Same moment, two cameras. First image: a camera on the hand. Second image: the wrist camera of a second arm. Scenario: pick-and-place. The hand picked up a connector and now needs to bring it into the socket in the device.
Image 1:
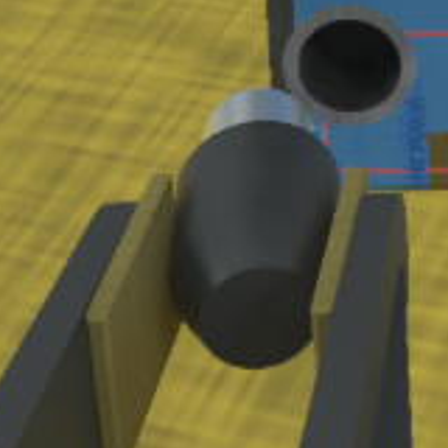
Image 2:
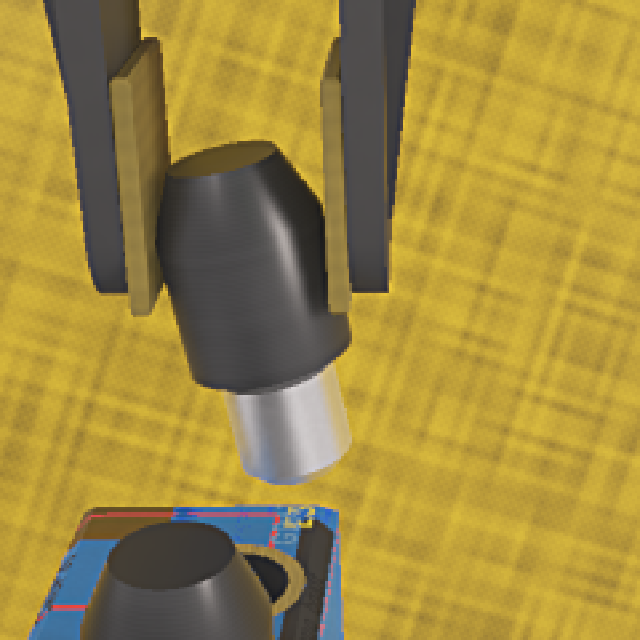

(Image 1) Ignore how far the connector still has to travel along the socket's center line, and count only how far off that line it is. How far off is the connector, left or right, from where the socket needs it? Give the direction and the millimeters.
8.3 mm left

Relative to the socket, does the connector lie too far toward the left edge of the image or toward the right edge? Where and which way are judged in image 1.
It lies too far toward the left edge.

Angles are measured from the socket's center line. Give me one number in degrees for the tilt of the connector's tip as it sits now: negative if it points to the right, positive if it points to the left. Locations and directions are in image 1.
+10.7°

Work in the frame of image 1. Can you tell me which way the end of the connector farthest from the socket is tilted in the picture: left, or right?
Right

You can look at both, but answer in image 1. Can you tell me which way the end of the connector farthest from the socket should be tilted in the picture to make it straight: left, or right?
Left
